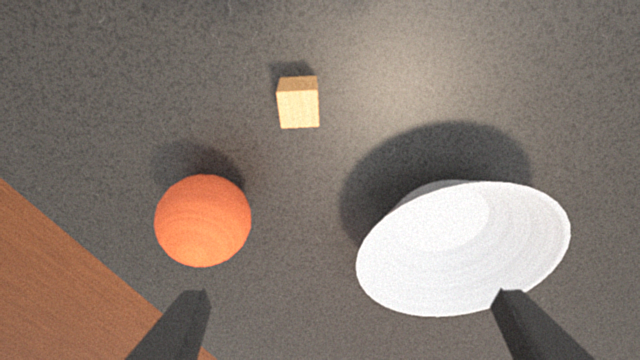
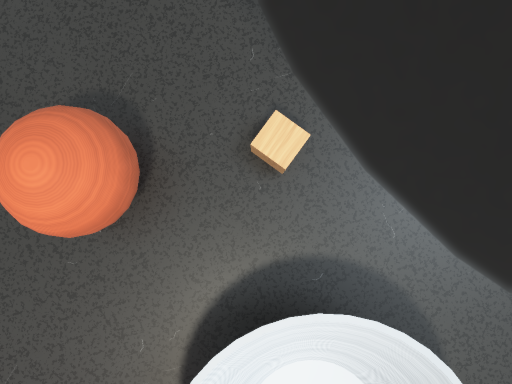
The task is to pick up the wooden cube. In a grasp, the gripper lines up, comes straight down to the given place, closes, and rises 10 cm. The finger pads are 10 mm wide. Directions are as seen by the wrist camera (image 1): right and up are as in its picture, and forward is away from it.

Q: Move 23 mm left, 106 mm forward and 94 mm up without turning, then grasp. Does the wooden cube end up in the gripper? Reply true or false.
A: true
